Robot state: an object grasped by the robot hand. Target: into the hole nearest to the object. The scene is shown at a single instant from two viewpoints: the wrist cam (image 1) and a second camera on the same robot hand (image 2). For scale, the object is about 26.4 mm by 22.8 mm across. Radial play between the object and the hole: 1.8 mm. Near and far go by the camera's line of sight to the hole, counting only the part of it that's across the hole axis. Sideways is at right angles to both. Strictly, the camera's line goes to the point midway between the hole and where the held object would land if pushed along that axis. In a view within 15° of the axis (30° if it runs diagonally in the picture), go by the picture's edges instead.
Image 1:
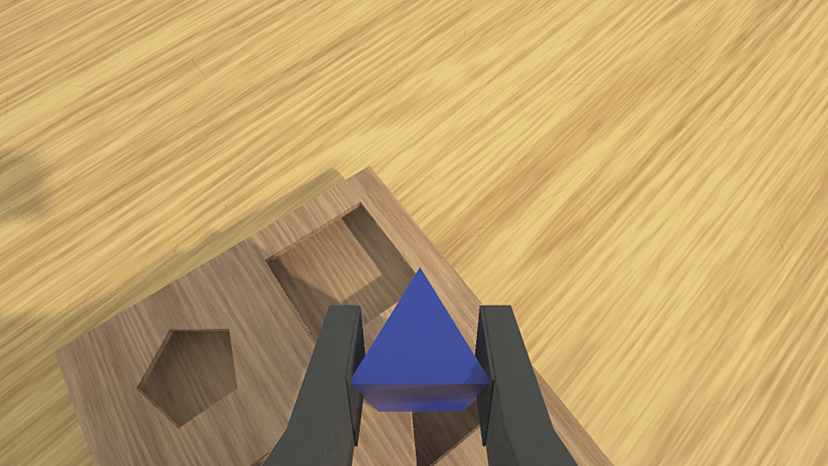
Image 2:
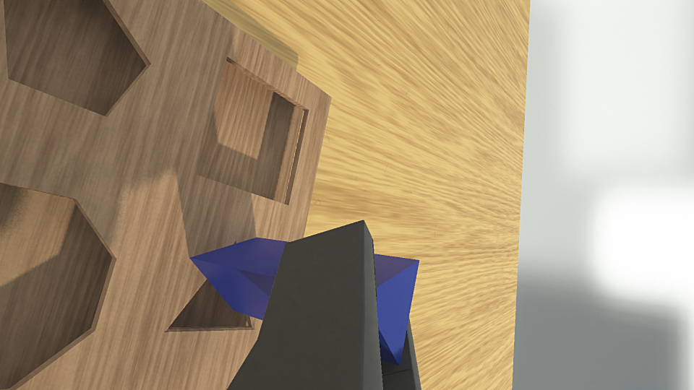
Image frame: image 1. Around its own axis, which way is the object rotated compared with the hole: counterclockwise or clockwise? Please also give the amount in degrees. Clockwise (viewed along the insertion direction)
36 deg clockwise
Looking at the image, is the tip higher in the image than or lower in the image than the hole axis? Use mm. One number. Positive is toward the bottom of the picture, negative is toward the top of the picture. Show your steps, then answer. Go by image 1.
Tip at (420, 386), hole at (442, 413)
Gap along the axis ≈ 0.2 mm
Pushed straight in, it lands at (420, 386)
Its miss has a component of 27.3 px toward the top of the picture
Scale that way ≈ 3.36 px/mm
Offset = 27.3 / 3.36 = 8.1 mm
=> -8.1
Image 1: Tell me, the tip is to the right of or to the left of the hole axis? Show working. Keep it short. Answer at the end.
Tip at (420, 386), hole at (442, 413)
Gap along the axis ≈ 0.2 mm
Pushed straight in, it lands at (420, 386)
Its miss has a component of 21.1 px left
Scale that way ≈ 3.15 px/mm
Offset = 21.1 / 3.15 = 6.7 mm
=> Left
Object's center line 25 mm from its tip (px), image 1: (420, 374)
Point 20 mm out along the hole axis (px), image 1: (445, 408)
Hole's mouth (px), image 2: (222, 299)
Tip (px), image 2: (228, 268)
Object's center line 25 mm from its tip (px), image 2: (278, 279)
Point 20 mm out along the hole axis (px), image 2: (261, 312)
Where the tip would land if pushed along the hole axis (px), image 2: (228, 268)
